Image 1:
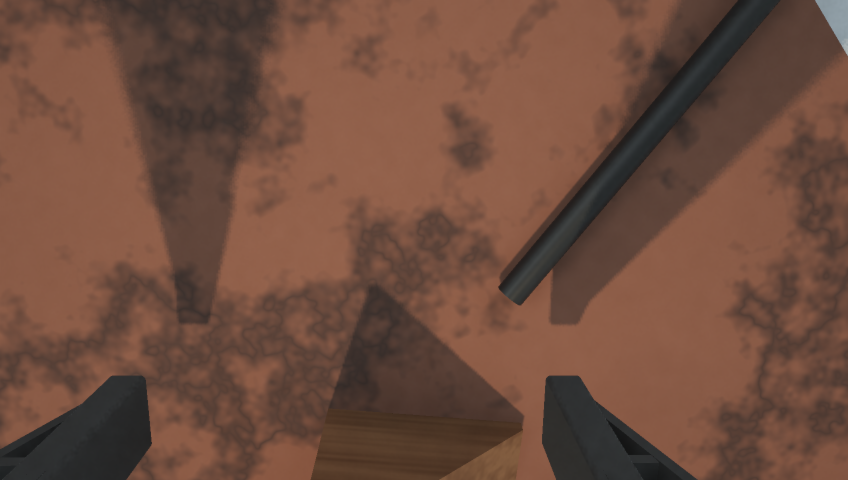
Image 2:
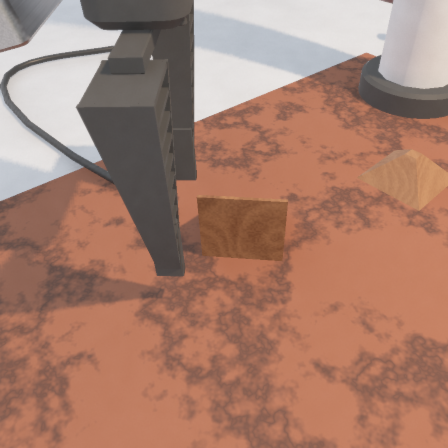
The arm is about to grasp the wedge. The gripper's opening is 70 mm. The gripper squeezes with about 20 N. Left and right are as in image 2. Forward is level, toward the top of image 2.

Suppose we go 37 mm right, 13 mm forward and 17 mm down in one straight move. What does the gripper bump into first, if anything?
Nothing
